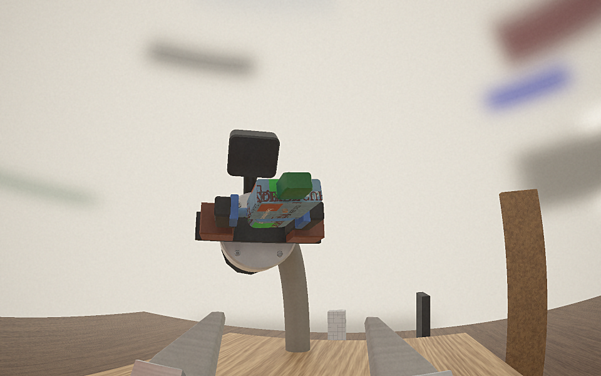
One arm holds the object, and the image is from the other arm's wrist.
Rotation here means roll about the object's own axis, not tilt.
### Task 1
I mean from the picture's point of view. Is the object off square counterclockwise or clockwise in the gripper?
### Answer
Counterclockwise
